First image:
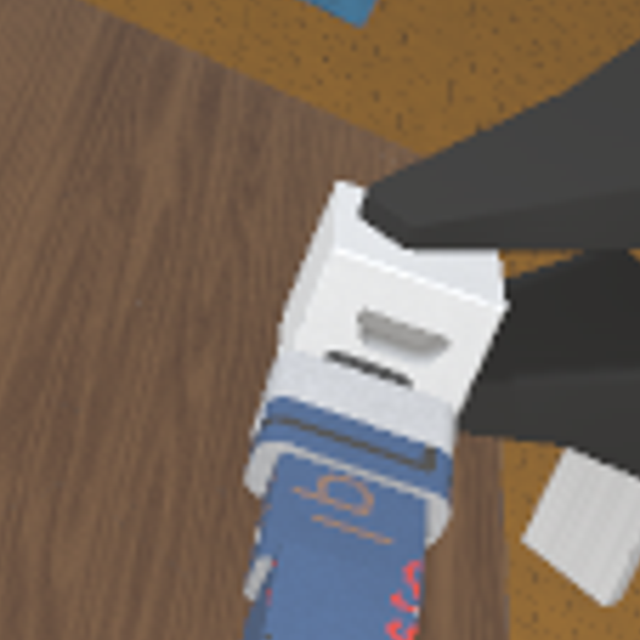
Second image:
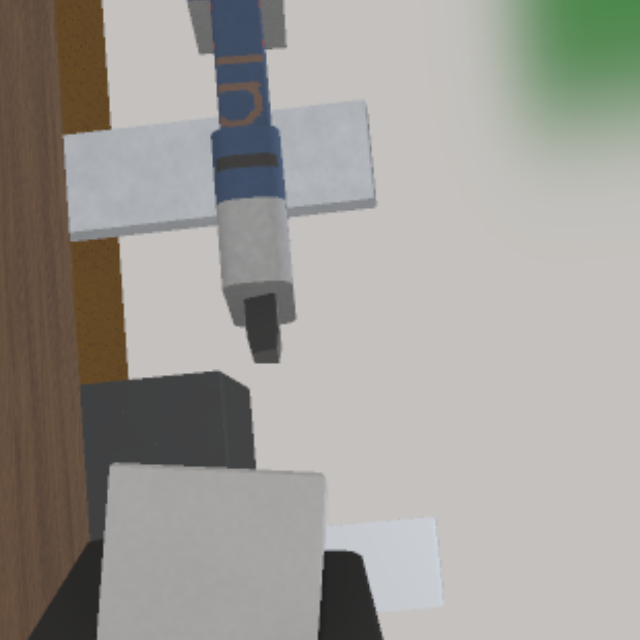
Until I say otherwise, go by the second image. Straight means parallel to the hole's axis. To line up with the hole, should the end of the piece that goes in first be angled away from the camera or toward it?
away

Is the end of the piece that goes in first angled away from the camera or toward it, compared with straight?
toward

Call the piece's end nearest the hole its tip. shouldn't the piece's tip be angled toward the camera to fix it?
no

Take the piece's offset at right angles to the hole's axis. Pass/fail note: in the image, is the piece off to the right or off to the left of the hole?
Off to the right

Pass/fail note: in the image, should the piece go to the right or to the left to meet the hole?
To the left

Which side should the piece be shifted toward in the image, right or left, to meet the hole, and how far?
Left, 1 mm

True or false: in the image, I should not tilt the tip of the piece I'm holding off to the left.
False

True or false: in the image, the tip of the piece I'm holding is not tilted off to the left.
True

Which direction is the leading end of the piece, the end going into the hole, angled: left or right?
right

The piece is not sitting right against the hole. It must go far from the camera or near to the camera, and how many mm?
Near to the camera, by 4 mm.

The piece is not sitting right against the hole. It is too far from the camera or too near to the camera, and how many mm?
Too far from the camera, by 4 mm.
